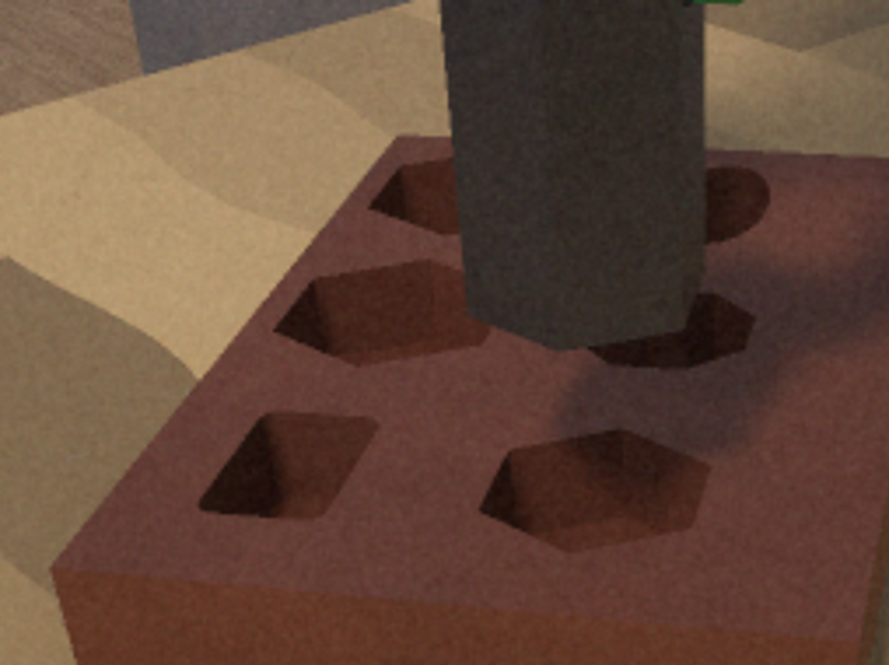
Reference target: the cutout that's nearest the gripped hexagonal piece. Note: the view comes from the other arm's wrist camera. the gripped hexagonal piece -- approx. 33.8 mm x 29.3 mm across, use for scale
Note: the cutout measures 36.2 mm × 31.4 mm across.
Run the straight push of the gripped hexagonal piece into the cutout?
Yes. It's lined up and straight, so slide it straight in.
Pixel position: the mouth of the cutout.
(596, 487)
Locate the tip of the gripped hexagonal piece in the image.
(587, 295)
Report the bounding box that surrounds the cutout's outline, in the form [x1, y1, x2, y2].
[481, 430, 709, 550]
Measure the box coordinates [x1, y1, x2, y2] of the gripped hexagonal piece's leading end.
[471, 246, 701, 349]
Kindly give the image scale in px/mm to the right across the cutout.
6.8
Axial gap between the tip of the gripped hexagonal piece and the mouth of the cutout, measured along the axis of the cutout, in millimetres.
30.0 mm
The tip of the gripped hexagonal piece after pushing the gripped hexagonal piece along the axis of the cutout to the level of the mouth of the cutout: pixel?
(596, 489)
